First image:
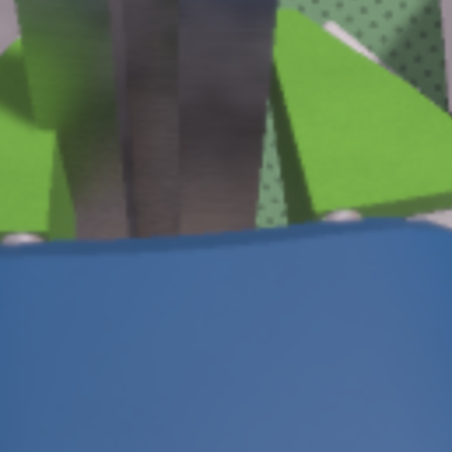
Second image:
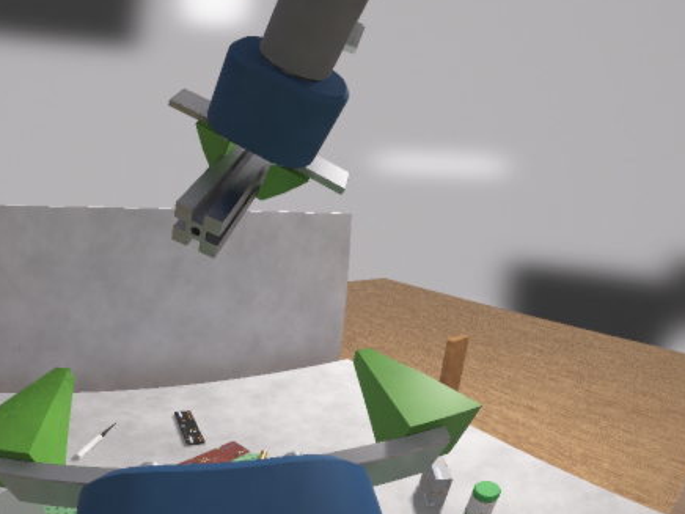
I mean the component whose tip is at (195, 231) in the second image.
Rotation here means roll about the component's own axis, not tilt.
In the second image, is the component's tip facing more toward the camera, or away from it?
toward
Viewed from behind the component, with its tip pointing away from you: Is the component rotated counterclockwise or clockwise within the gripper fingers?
clockwise
